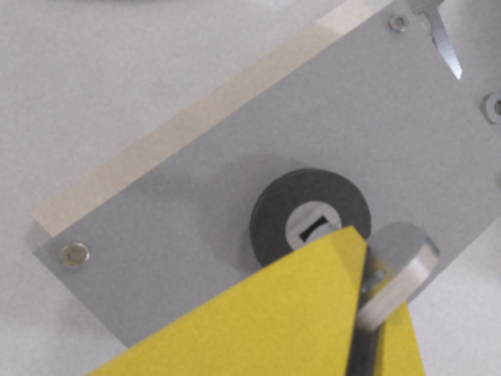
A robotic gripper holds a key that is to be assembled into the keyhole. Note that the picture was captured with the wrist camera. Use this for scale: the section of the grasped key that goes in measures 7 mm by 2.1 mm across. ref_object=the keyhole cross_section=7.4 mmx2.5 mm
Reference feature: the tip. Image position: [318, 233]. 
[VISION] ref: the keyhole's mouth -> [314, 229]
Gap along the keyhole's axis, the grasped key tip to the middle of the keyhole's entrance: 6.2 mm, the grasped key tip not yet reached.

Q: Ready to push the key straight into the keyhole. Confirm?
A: Yes. It's lined up and straight, so guide it straight in.
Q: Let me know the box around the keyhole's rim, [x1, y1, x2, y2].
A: [298, 214, 329, 243]
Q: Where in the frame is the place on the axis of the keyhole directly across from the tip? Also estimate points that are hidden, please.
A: [318, 233]
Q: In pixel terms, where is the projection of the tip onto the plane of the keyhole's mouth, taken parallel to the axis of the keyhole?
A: [314, 228]
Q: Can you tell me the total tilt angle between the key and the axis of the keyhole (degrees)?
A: 0 degrees
